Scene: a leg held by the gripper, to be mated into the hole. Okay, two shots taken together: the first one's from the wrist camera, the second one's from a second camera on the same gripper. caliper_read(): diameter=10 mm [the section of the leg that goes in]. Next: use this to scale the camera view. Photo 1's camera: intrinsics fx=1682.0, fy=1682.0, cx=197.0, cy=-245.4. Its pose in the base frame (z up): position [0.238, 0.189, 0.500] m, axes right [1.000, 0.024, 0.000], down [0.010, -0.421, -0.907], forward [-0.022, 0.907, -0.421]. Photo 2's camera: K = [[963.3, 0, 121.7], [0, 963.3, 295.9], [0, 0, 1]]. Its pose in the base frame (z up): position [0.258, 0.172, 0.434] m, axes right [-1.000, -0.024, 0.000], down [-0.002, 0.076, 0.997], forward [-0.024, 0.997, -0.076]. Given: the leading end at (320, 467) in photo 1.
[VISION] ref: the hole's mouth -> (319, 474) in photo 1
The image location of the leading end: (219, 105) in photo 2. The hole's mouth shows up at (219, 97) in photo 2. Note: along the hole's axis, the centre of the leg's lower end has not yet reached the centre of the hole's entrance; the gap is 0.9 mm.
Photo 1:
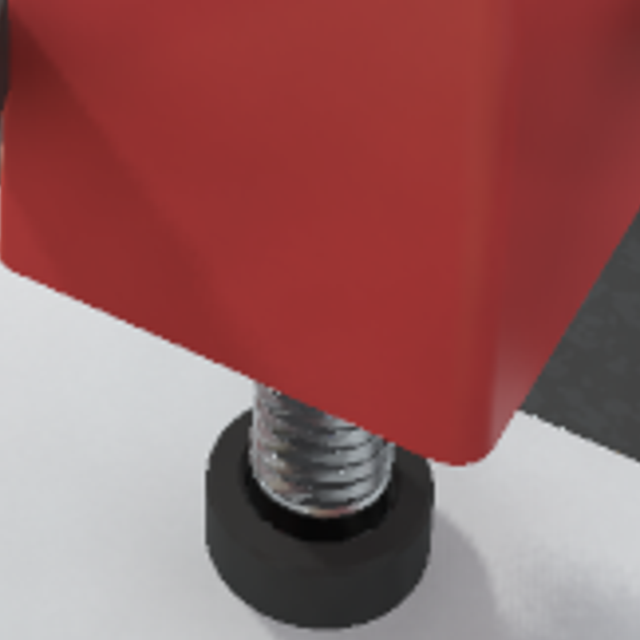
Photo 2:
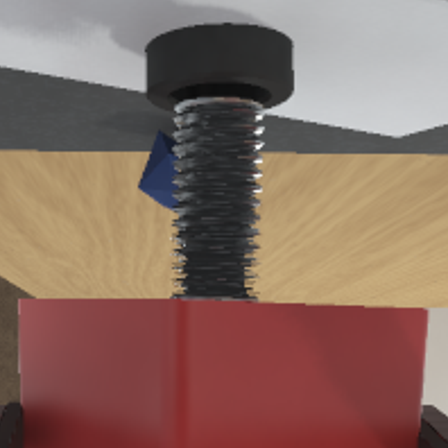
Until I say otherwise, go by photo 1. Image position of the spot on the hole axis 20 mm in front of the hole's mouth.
(329, 251)
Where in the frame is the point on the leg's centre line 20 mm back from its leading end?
(336, 230)
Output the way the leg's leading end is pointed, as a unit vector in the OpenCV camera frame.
[-0.03, 0.93, 0.37]
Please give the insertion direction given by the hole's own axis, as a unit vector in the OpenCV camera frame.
[0.00, 0.91, 0.42]
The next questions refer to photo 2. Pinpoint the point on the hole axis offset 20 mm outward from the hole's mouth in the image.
(220, 280)
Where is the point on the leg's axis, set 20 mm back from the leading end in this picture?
(214, 289)
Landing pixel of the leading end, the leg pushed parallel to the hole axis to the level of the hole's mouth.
(219, 97)
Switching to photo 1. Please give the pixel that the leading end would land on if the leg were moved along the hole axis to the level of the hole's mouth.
(319, 476)
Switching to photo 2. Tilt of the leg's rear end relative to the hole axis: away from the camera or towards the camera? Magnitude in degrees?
3 degrees away
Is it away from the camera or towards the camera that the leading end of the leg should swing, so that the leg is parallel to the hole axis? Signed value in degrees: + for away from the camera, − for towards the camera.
+3
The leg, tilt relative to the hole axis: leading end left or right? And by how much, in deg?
2 degrees right
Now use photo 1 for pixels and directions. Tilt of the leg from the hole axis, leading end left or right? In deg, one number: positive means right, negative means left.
-1
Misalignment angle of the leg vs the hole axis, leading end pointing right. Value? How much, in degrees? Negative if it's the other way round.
-1
